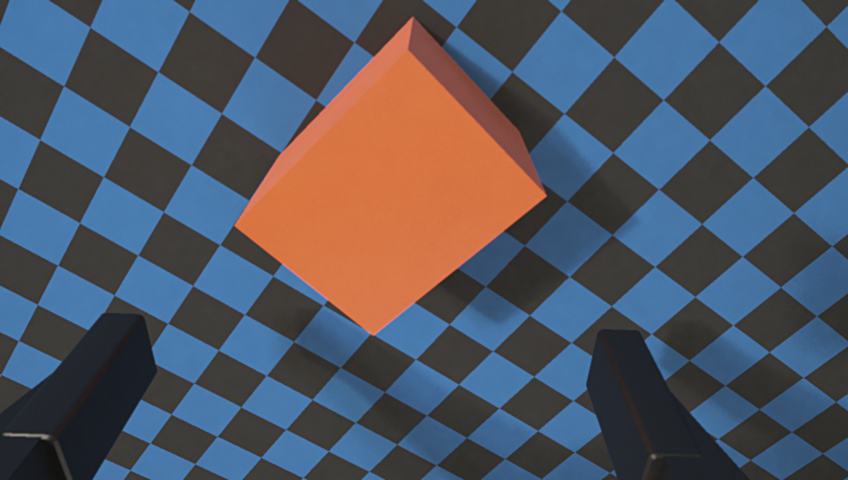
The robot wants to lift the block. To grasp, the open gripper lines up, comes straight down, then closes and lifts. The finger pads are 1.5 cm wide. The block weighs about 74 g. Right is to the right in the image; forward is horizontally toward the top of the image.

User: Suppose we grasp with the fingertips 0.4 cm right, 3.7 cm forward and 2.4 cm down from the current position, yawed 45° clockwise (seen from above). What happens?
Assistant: It's held firmly, and lifts cleanly.
